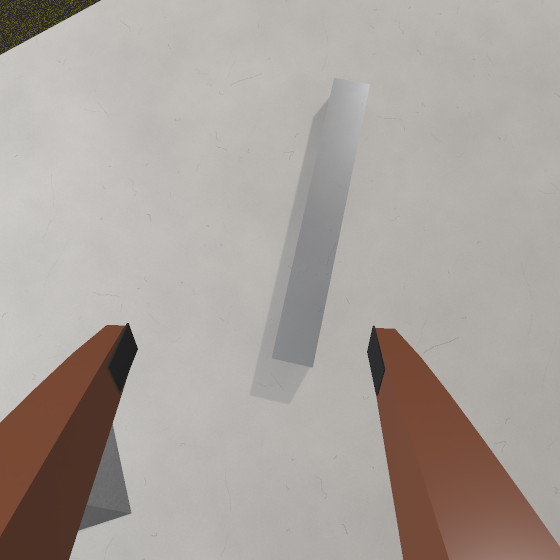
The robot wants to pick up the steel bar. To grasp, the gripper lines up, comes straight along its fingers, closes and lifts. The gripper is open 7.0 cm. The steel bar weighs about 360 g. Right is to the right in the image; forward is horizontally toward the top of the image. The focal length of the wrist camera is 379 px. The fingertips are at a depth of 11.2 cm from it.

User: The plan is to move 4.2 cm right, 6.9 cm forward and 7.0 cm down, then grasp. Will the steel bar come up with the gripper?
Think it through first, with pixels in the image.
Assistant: Open fingertips: (278, 206) and (416, 206)
Their height above the table: 1.6 cm
Way in: clear.
The fingers overlap it by 0.4 cm from their tips.
Width at the pads: 2.0 cm
Once gripped, the pads press on it about 10° from head-on.
Weight: about 360 g
Center of mass: (322, 216)
The pads can hold that.
Answer: Yes.

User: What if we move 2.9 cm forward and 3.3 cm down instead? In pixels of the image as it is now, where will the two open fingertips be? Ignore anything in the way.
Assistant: (171, 265) and (348, 267)
